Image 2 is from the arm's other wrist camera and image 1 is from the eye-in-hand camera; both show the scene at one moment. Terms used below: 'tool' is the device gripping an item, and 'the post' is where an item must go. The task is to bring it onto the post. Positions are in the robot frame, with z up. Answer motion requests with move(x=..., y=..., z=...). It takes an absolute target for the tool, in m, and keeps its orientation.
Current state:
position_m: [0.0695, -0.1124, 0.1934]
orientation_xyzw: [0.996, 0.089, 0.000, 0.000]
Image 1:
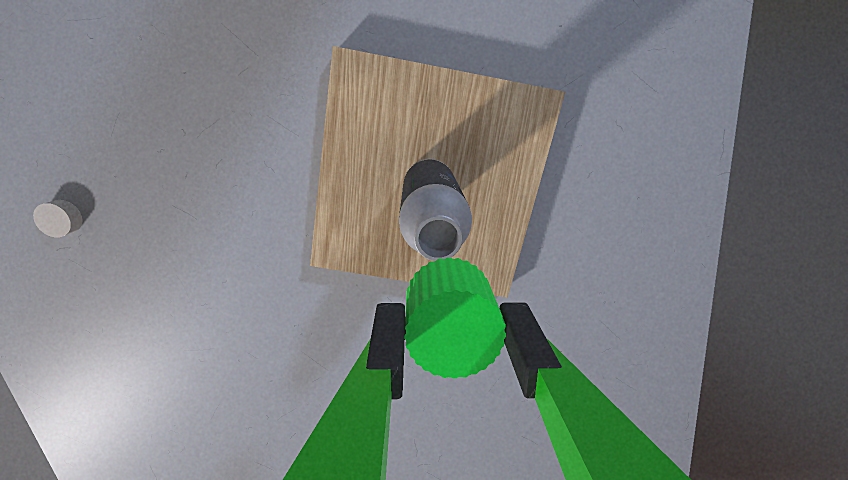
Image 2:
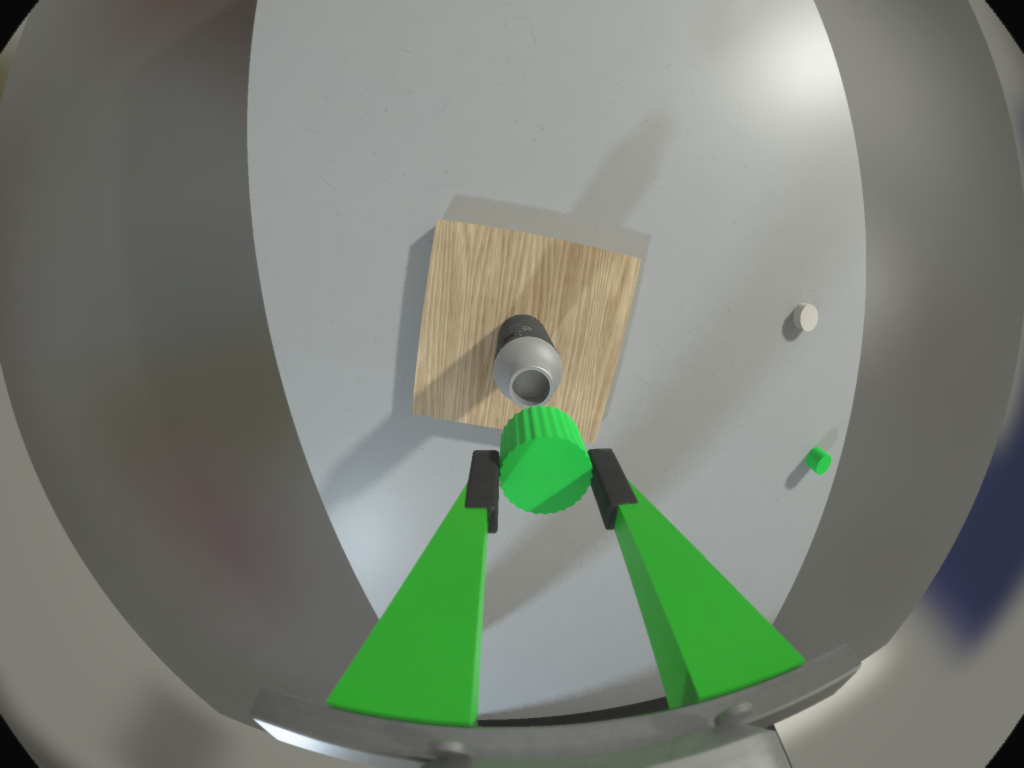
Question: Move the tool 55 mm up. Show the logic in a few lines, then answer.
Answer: Now at [0.0695, -0.1124, 0.1934]
Move by [0.0000, 0.0000, 0.0550]
x: 0.0695 + 0.0000 = 0.0695
y: -0.1124 + 0.0000 = -0.1124
z: 0.1934 + 0.0550 = 0.2484
Final answer: move(x=0.0695, y=-0.1124, z=0.2484)
